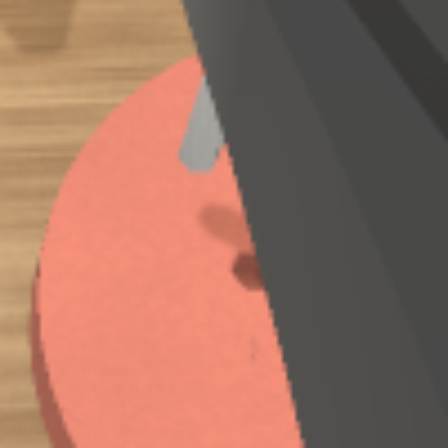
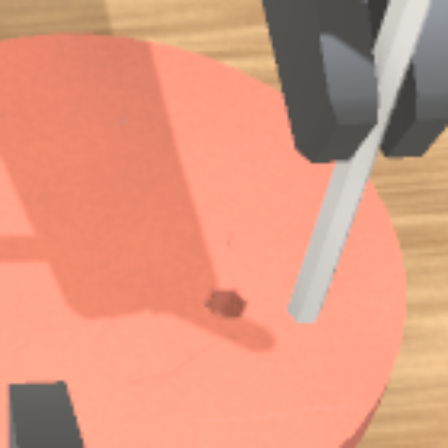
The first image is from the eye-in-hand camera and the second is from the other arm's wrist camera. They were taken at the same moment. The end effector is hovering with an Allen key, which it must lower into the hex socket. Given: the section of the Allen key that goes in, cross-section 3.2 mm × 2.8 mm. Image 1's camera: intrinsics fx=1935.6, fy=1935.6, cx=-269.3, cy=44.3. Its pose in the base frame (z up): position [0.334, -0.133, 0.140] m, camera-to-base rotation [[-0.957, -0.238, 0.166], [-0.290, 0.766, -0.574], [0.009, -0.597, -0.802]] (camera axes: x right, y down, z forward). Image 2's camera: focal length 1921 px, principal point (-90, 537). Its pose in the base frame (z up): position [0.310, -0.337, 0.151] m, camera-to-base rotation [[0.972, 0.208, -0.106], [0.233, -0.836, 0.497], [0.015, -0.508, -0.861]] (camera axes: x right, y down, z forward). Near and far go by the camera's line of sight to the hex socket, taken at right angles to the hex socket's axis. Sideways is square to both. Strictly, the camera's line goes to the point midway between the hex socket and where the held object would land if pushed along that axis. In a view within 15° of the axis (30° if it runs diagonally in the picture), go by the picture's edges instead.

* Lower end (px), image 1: (197, 158)
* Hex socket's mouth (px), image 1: (256, 269)
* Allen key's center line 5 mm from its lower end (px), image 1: (209, 122)
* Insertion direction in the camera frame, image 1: [-0.01, 0.60, 0.80]
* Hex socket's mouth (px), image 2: (226, 301)
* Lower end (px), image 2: (303, 311)
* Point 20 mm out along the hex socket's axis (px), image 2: (263, 159)
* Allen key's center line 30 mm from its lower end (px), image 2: (385, 75)
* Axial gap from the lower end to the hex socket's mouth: 6.4 mm
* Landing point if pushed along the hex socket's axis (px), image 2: (290, 353)
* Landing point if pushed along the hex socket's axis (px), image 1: (181, 201)

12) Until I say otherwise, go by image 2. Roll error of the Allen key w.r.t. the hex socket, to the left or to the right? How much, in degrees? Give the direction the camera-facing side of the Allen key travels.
Unclear from this view: probably between 28° left and 1° right. I'd look again from closer, or from another side.

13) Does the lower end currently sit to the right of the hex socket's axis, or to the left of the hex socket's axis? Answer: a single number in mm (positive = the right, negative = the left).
7.0

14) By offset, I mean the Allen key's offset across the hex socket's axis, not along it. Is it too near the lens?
Yes

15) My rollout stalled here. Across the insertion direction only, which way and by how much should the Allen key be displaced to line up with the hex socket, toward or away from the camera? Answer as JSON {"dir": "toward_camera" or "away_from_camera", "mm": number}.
{"dir": "away_from_camera", "mm": 4.1}
